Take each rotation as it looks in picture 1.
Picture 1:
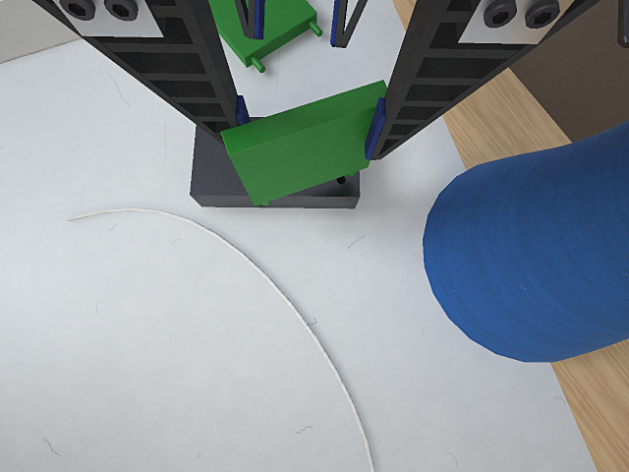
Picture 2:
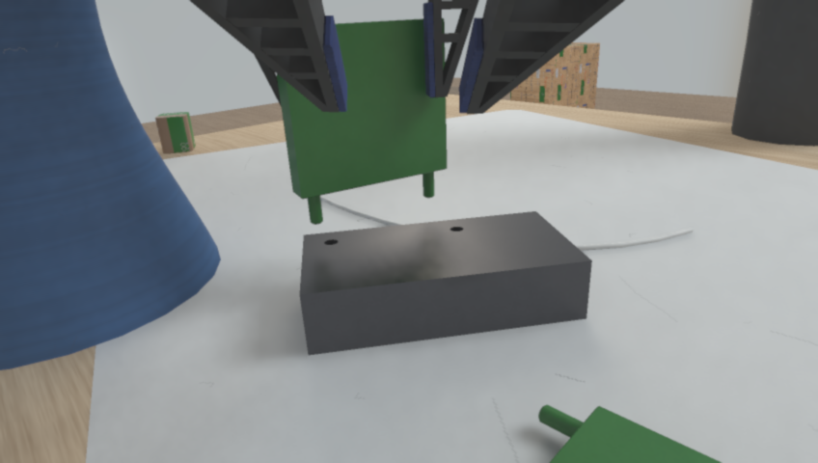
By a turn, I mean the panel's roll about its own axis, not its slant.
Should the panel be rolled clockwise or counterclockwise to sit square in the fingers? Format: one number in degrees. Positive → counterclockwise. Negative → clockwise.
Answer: -21
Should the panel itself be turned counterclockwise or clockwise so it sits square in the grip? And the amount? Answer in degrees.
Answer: 21 deg clockwise
